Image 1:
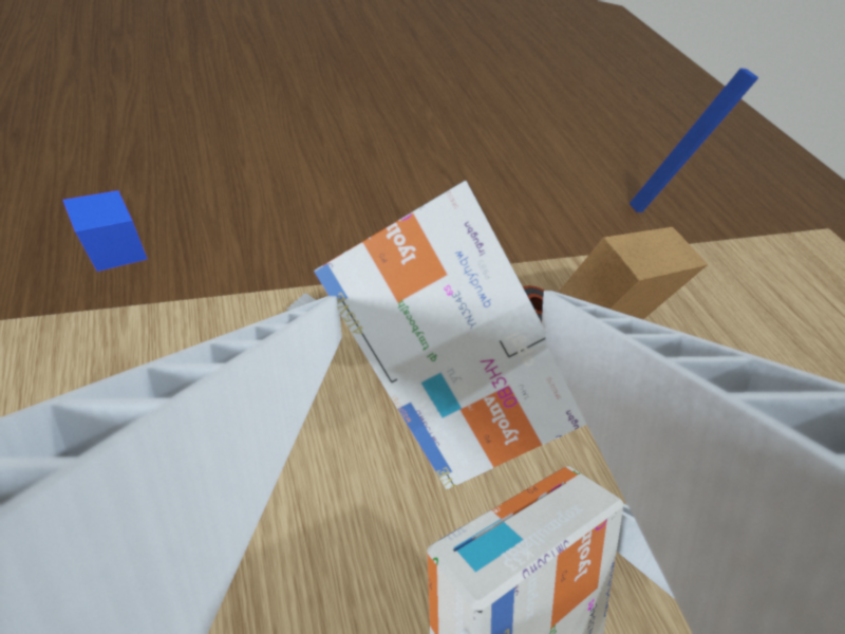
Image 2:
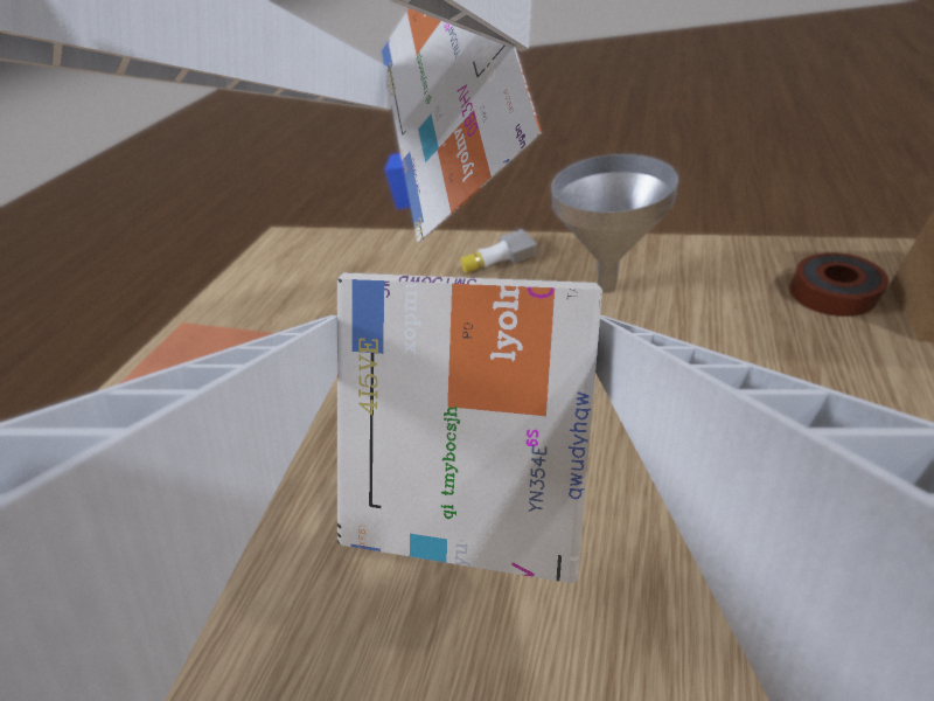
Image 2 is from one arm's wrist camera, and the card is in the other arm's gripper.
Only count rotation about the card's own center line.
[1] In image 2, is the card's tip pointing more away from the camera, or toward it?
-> Toward

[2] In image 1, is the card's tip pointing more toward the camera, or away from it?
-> Away

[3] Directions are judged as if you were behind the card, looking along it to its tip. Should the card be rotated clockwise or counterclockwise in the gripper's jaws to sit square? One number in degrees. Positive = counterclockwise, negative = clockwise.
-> 2
